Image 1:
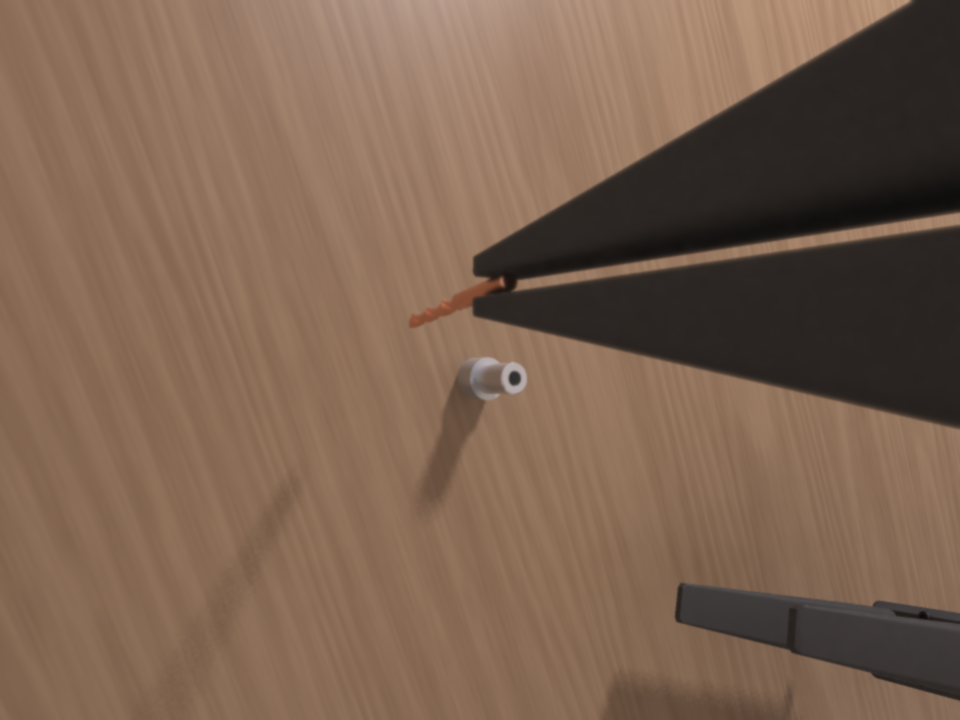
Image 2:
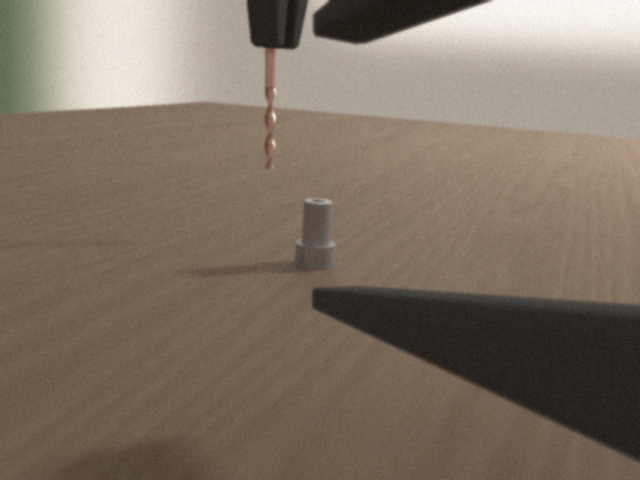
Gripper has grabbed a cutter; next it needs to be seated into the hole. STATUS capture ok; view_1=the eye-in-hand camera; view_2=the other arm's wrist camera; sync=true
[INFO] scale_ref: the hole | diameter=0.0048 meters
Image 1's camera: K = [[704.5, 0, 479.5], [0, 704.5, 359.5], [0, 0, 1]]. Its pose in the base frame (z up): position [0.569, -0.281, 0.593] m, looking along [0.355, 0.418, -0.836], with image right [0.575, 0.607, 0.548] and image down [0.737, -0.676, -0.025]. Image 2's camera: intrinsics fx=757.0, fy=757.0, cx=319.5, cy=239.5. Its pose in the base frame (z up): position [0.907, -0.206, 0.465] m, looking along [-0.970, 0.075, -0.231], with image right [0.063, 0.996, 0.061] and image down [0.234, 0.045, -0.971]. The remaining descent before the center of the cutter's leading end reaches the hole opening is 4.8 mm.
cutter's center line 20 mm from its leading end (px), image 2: (269,115)
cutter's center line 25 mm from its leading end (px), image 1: (449,305)
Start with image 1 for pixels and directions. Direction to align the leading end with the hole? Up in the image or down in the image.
down
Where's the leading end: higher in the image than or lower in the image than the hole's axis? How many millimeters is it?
higher, 18.4 mm
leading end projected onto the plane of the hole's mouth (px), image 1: (404,322)
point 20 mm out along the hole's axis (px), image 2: (321,141)
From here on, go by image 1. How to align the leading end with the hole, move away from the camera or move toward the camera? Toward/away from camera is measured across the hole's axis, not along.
away
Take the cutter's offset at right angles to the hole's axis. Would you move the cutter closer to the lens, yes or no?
No
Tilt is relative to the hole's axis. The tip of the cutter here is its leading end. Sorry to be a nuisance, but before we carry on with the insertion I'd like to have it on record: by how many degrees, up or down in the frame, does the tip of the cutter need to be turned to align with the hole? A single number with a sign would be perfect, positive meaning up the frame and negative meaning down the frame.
+5°
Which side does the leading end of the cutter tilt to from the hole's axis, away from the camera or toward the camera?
away
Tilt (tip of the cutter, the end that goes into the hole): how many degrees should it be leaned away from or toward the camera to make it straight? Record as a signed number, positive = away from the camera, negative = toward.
-6°
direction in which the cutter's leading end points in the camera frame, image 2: [-0.02, 0.99, 0.10]
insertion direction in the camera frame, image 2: [-0.06, 0.97, 0.23]
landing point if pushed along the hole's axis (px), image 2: (268,180)
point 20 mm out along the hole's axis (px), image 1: (556,378)
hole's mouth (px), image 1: (515,378)
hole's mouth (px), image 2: (318,200)
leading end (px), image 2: (269,168)
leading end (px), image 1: (412,321)
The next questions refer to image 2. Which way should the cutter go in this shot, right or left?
It should go right.
